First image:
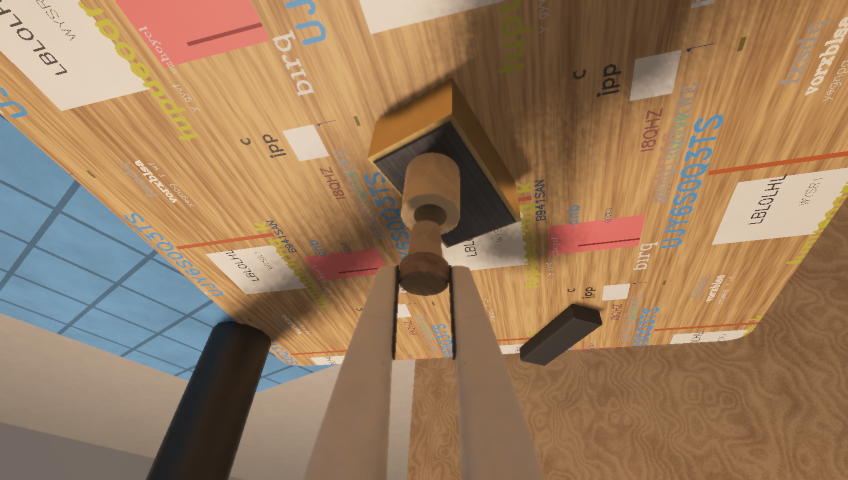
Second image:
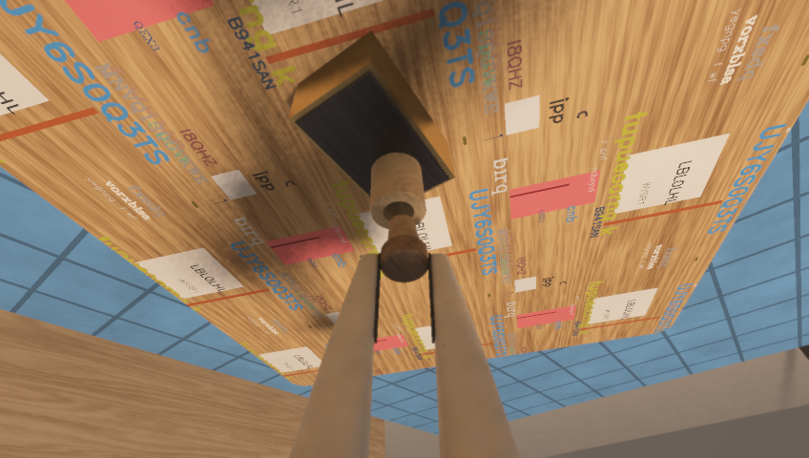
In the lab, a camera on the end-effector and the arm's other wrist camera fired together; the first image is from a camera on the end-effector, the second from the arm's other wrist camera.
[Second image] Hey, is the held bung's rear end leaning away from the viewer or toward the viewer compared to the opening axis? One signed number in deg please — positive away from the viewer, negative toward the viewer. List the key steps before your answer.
If it were straight, the held bung would be seen about 48° from end-on
It's seen about 40° from end-on
Its rear end leans 48 - 40 = 8° toward the viewer, so its tip points away from the viewer
Answer: -8
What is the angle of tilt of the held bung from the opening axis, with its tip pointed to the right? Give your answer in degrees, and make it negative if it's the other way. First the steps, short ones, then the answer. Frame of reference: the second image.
Tip at [402, 224]
20 mm back along its center line: [404, 257]
If it were straight, that would be at [404, 262]
The difference has a component of 0.1 px to the left
At about 2.58 px/mm, that's 0.1 / 2.58 = 0.0 mm
Its rear end leans asin(0.0 / 20) = 0° that way
Answer: 0
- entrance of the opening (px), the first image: [430, 216]
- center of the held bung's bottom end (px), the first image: [426, 228]
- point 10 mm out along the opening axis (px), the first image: [429, 234]
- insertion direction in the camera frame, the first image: [0.05, -0.75, 0.66]
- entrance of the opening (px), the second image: [398, 212]
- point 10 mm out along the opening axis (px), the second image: [399, 229]
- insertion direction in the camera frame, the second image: [-0.05, -0.75, 0.66]
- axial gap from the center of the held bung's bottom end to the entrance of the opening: 7.2 mm
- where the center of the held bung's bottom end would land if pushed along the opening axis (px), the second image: [401, 212]
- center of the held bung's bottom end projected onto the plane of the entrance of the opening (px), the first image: [427, 216]
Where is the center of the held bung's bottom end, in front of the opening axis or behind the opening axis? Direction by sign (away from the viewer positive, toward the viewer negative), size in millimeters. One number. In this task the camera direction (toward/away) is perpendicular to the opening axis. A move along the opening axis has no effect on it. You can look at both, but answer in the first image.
-0.1
